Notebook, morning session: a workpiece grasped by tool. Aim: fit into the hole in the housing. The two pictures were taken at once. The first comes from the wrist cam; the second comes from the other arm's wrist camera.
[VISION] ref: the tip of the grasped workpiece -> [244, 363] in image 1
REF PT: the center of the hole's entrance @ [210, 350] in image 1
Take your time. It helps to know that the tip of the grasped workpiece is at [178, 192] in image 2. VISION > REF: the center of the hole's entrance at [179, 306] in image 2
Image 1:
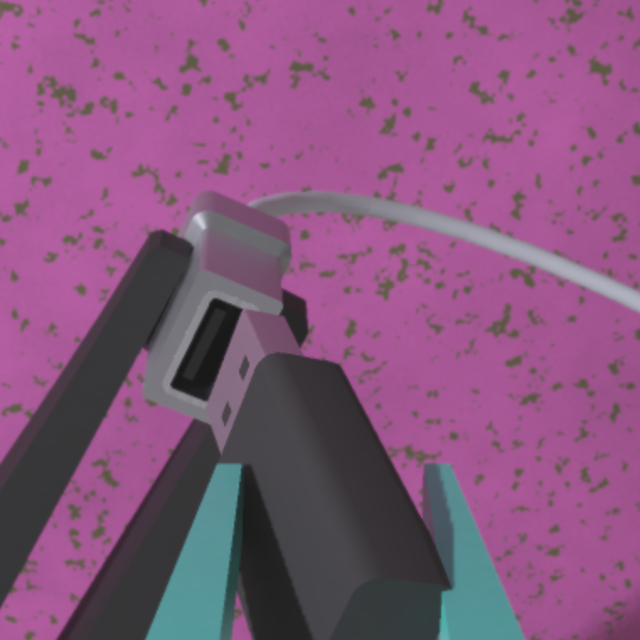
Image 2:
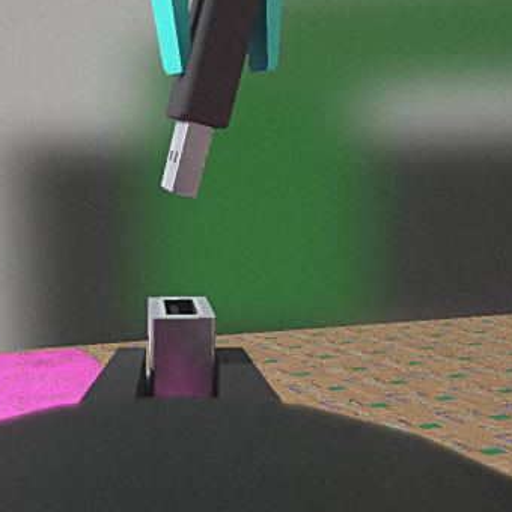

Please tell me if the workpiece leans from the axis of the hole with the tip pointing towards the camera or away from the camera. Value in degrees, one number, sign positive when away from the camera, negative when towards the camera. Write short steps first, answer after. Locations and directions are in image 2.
If it were straight, the workpiece would be seen about 86° from end-on
It's seen about 87° from end-on
Its rear end leans 87 - 86 = 1° away from the camera, so its tip points towards the camera
Answer: -1

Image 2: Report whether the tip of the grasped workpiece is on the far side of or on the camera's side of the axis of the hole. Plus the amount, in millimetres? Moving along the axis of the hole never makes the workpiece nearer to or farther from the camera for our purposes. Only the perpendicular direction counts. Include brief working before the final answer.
Image 2: tip at [178, 192], hole at [179, 306]
Image 1: tip at [244, 363], hole at [210, 350]
Let g be the gap along the axis, d the offset away from image 2's camera, and s the offset to the right in image 2
s ≈ -0.3 mm
In image 2 it looks 19.8 mm out along the axis: 0.98 g + 0.2 d = 19.8
In image 1 it looks 1.0 mm out along the axis: 0.44 g - 0.82 d + 0.37 s = 1.0
Solving: g = 18.5 mm, d = 8.6 mm
Answer: 8.6 mm to the far side

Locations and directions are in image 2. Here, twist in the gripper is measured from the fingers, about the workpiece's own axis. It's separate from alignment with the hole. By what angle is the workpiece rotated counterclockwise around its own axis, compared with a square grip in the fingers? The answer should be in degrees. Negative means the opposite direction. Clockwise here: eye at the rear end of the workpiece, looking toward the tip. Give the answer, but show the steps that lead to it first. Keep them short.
Across its tip, its midline runs from [165, 189] to [190, 195]
Square in the fingers, that would run from [167, 190] to [188, 194]
So it's rolled about 22° clockwise
Answer: -22

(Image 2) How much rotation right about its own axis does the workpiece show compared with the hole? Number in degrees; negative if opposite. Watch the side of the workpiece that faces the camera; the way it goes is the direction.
6

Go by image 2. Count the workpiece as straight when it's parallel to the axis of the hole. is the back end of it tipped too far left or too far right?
right

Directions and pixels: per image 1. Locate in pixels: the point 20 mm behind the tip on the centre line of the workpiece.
[295, 486]

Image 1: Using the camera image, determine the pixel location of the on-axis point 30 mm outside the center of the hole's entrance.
[203, 492]

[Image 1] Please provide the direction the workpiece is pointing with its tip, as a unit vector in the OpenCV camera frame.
[-0.19, -0.56, 0.81]

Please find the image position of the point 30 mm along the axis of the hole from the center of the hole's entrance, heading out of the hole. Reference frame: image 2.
[179, 121]

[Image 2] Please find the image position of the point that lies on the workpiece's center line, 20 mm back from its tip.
[206, 74]

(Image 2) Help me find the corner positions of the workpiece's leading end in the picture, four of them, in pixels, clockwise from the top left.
[160, 186], [184, 192], [196, 198], [170, 192]

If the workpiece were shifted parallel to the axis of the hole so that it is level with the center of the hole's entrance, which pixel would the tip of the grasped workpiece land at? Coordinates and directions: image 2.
[178, 297]

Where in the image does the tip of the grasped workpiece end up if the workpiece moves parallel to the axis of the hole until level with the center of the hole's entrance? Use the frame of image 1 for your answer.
[244, 288]
